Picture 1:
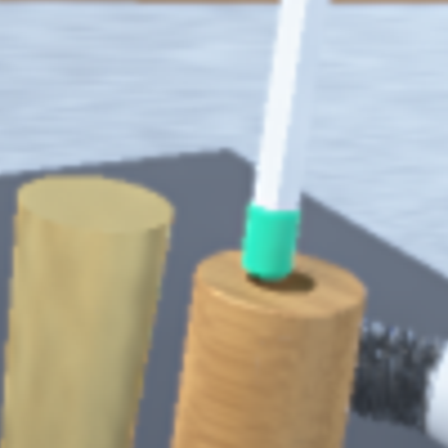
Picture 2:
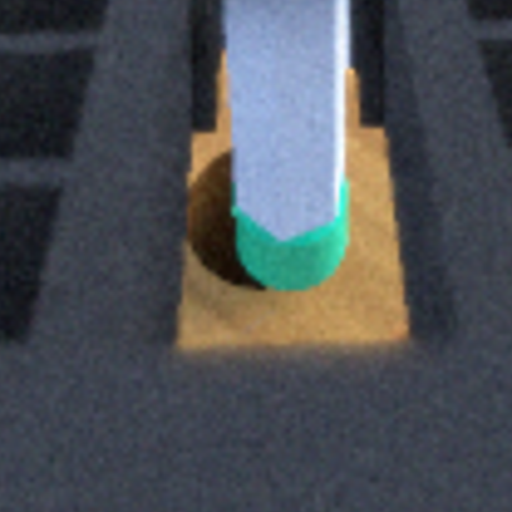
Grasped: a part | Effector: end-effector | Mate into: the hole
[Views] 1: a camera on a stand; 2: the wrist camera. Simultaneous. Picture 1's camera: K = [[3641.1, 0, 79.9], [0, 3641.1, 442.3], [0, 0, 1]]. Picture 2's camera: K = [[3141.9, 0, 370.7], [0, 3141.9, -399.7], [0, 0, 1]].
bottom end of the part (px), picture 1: (265, 273)
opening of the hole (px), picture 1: (281, 280)
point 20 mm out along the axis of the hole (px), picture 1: (301, 145)
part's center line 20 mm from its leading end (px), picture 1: (285, 138)
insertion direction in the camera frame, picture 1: [-0.11, 0.91, 0.40]
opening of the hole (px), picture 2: (260, 215)
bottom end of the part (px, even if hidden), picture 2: (291, 243)
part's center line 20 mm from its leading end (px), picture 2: (289, 133)
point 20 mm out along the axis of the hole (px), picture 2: (255, 103)
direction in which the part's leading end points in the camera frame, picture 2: [-0.01, 0.51, 0.86]
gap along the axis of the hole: 0.1 mm
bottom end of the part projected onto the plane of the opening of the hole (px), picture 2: (291, 243)
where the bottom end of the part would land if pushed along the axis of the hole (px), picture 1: (265, 274)

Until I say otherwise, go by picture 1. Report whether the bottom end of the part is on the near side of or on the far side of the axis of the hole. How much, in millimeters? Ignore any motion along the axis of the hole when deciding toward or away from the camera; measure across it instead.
1.6 mm to the far side

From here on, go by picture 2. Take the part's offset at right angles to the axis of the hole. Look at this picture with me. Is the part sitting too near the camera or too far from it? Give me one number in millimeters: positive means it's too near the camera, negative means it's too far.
+2.0 mm

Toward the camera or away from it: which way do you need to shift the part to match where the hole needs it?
Away
